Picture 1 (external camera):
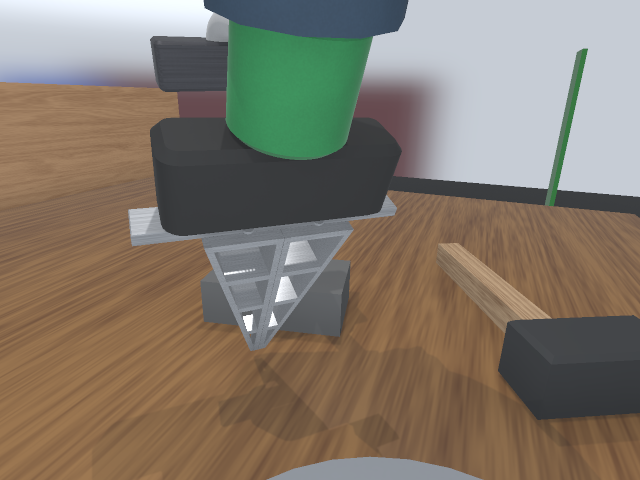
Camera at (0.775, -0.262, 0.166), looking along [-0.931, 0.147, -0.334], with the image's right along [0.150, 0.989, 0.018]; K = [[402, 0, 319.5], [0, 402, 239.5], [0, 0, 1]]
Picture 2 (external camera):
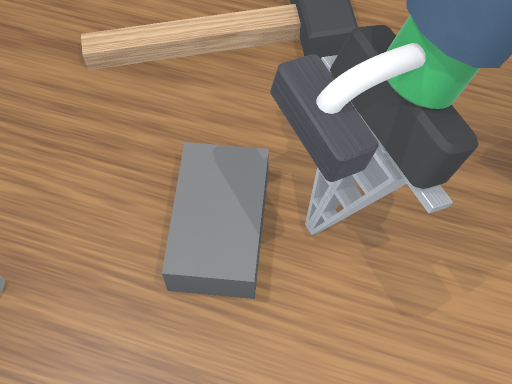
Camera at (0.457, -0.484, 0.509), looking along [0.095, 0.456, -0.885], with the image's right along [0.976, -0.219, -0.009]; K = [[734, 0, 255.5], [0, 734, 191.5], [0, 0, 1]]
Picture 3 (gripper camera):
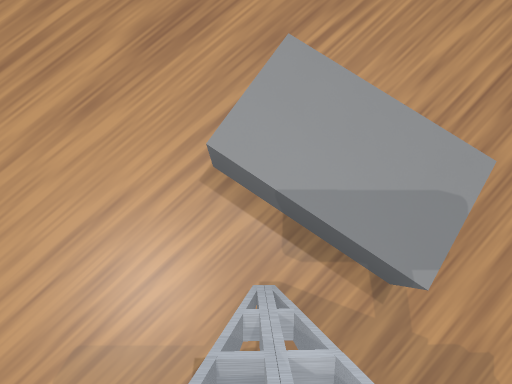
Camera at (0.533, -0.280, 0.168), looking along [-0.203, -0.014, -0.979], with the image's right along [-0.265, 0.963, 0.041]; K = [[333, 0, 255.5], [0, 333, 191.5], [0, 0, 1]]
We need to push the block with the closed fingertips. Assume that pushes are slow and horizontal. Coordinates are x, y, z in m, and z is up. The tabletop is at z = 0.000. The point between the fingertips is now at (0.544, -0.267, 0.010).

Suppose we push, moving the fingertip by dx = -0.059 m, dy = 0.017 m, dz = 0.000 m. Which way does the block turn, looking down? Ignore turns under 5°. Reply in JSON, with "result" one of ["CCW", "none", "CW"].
{"result": "none"}
